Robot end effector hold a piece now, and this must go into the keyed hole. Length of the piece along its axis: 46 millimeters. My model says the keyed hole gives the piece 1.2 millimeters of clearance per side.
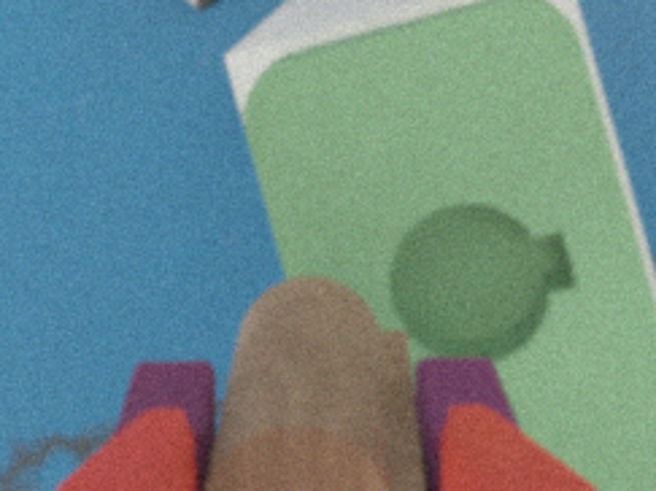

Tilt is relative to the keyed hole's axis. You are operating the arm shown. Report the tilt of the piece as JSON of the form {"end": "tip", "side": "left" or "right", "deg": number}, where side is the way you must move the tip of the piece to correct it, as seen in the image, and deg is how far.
{"end": "tip", "side": "right", "deg": 3}
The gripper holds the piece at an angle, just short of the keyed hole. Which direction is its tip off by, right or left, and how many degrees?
Left, 3 degrees
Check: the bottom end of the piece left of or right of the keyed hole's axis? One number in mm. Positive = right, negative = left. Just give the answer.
-19
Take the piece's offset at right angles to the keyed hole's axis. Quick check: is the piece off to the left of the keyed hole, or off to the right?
It's off to the left.
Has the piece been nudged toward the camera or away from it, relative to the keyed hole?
Away from it
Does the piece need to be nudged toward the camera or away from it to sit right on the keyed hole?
Toward it
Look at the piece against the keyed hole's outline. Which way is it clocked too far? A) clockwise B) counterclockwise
A
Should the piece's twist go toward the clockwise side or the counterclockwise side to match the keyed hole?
counterclockwise
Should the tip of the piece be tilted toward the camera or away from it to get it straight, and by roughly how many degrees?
Away from the camera, 2°
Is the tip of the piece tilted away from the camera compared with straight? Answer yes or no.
no
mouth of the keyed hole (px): (470, 285)
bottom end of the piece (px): (310, 348)
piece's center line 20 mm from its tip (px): (305, 412)
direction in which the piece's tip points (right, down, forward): [0.03, 0.00, 1.00]
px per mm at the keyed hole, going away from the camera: 8.2
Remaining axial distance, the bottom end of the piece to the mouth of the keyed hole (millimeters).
Hard to tell when looking along the axis: roughly 4 to 25 mm. A side view would help.
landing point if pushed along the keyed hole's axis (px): (315, 326)
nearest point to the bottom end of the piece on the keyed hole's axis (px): (473, 305)
